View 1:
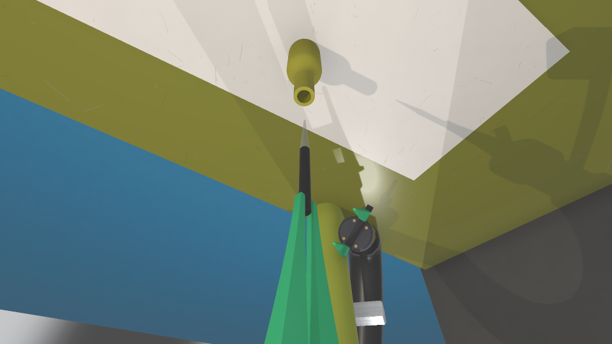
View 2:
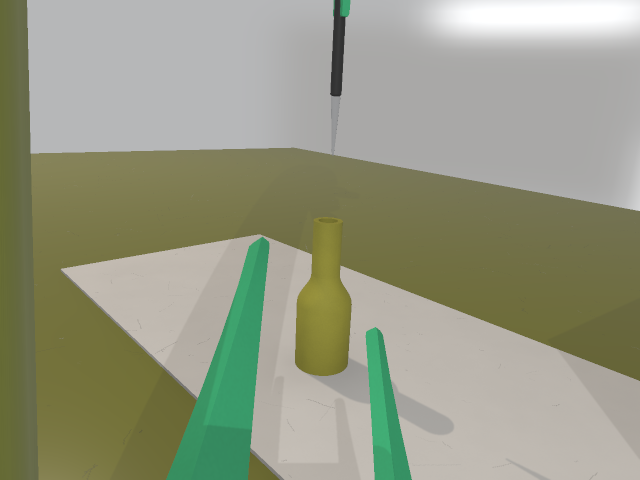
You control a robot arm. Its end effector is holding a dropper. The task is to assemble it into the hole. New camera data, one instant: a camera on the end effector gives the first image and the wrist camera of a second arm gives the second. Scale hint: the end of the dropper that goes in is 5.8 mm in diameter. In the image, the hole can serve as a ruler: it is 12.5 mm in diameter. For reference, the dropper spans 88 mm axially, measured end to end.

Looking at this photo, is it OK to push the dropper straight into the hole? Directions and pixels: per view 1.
Yes. It's lined up and straight, so slide it straight in.

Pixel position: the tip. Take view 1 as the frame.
(304, 120)

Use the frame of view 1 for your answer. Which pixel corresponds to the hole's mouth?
(304, 96)

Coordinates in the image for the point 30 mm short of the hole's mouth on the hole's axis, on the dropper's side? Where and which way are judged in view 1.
(304, 114)

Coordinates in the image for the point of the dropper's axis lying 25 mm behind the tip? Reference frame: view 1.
(304, 139)

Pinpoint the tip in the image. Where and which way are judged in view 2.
(332, 155)

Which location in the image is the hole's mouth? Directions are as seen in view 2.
(328, 220)

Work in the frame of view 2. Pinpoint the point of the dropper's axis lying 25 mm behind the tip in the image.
(334, 114)

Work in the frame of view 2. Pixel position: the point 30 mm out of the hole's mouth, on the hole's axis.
(330, 173)

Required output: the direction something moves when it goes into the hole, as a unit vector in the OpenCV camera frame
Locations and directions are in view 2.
[-0.04, 0.96, 0.27]

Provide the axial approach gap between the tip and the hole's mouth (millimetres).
40.9

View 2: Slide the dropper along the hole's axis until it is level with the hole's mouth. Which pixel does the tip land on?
(329, 220)

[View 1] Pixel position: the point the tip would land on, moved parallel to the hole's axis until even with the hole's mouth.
(304, 95)

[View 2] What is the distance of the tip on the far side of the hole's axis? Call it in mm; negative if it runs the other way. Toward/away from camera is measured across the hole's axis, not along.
1.1
